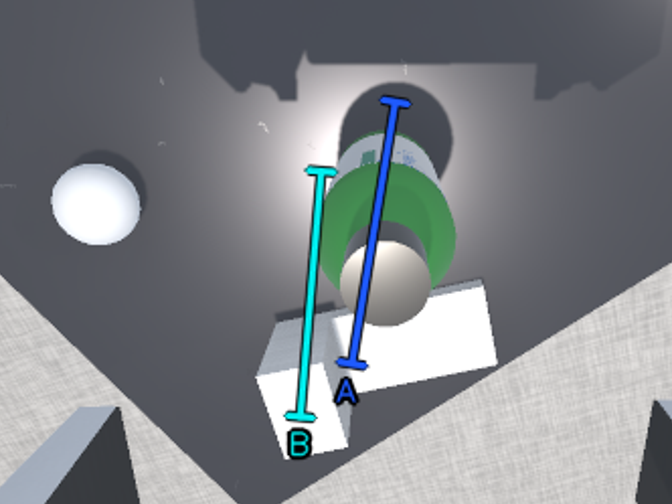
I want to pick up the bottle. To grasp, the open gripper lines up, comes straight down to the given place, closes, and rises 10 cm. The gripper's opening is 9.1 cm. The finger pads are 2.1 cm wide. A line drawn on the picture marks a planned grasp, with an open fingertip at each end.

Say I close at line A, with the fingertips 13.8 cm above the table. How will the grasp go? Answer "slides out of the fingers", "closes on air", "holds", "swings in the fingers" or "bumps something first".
holds
